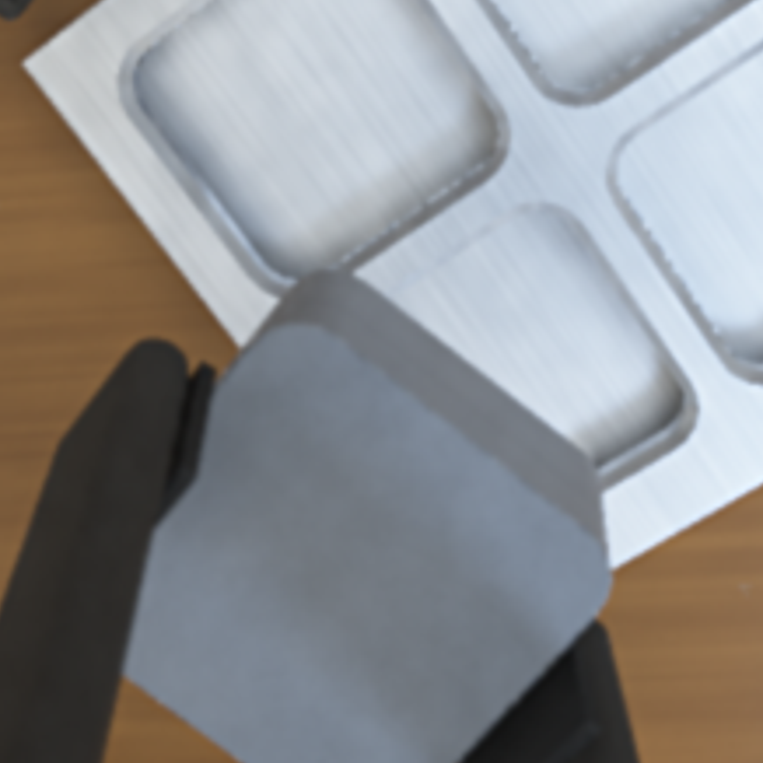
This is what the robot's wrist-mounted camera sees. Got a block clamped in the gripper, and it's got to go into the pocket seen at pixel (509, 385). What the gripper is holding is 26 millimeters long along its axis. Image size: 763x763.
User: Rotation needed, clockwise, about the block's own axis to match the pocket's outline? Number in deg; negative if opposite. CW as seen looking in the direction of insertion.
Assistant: 17
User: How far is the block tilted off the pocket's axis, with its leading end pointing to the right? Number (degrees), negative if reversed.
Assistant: 1
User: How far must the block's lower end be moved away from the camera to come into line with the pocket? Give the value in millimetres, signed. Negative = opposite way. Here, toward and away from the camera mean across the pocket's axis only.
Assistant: 9.2
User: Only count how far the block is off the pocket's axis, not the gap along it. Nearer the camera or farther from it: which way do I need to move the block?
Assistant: Farther from it.
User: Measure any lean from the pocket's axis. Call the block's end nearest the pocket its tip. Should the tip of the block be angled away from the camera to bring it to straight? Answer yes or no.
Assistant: no
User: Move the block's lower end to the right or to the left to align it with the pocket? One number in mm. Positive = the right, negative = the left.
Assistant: 19.6
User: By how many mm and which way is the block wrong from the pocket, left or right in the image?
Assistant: 19.6 mm left
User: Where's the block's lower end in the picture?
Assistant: (357, 504)
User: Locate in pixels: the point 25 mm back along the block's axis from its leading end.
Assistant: (330, 590)
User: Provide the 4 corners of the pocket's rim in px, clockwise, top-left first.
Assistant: (317, 350), (549, 196), (703, 421), (473, 558)
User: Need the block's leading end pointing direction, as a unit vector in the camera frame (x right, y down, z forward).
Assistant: [0.12, -0.29, 0.95]
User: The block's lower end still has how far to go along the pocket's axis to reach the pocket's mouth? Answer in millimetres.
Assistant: 73.3 mm
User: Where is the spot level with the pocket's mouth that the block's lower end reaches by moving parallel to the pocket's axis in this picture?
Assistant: (397, 322)
